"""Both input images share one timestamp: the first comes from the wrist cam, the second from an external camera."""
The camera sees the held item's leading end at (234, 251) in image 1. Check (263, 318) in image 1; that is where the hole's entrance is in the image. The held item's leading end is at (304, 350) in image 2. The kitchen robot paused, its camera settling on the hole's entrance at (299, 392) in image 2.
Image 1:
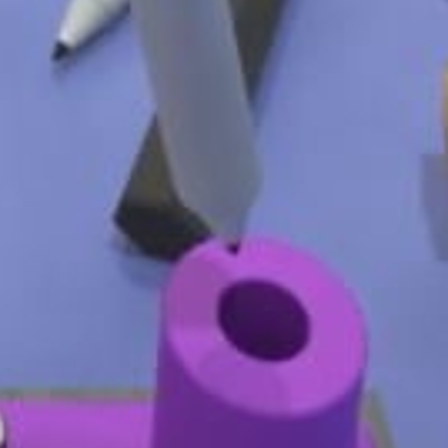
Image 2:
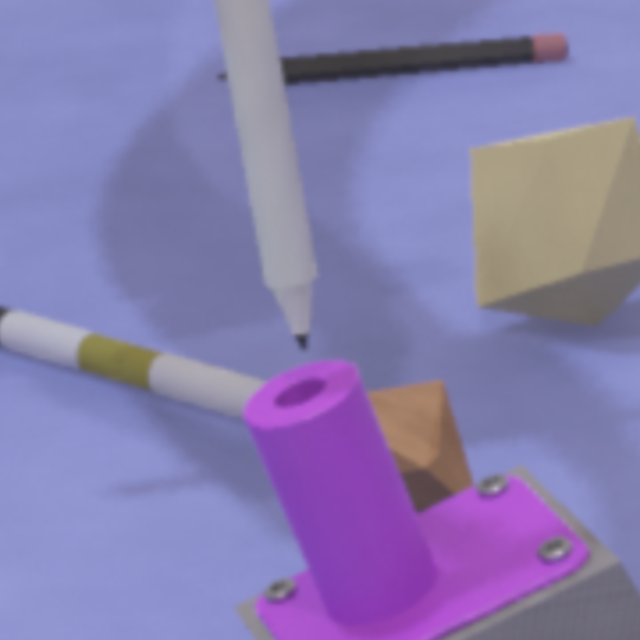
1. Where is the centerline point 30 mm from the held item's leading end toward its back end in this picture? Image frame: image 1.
(191, 60)

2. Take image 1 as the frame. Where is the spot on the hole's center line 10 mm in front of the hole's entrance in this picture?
(271, 247)

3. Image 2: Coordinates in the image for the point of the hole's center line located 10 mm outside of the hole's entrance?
(278, 342)

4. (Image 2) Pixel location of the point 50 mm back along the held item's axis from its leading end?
(251, 58)

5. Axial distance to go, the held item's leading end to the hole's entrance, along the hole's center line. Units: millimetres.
7.4 mm

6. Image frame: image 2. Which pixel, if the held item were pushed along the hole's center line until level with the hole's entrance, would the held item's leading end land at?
(319, 387)

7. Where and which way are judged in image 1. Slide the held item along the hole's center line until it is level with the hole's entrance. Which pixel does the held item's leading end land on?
(229, 303)

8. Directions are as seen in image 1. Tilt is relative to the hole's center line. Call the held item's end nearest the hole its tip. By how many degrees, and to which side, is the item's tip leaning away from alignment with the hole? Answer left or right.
10.5 degrees, right

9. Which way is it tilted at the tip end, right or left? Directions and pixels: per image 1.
right

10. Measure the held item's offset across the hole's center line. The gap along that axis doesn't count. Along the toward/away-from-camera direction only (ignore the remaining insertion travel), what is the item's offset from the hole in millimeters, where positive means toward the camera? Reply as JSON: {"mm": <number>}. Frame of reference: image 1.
{"mm": -0.8}

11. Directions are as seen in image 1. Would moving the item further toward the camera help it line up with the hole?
Yes

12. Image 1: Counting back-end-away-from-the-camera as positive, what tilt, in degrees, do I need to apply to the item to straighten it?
11.0 degrees

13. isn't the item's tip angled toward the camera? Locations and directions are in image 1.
no

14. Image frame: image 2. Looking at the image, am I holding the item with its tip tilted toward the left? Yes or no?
Yes

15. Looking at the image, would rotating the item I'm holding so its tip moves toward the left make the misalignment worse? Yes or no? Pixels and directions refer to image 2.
Yes
